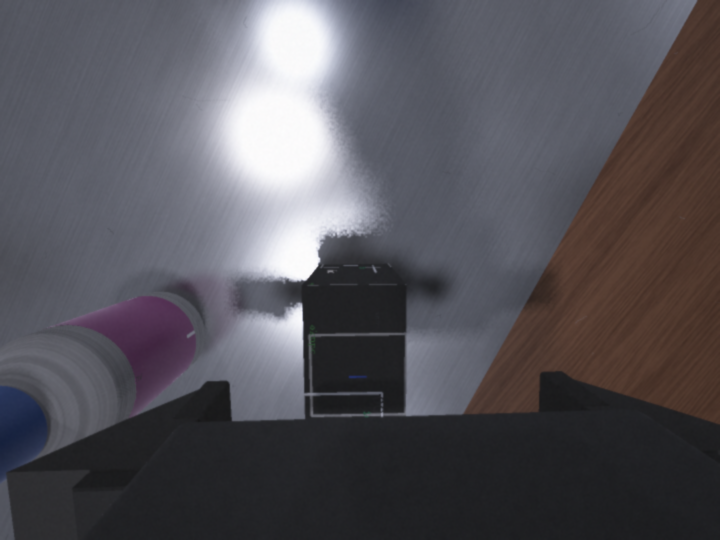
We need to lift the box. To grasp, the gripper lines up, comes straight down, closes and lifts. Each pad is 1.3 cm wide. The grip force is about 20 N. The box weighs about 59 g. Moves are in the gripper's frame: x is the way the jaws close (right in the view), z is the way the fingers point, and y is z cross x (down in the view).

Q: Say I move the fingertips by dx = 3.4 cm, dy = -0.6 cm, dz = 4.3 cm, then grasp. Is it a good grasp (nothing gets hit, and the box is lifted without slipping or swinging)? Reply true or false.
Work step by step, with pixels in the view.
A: Open fingertips: [334, 345] and [571, 339]
Their height above the table: 6.0 cm
Way in: a finger hits the box at [312, 376].
Answer: false
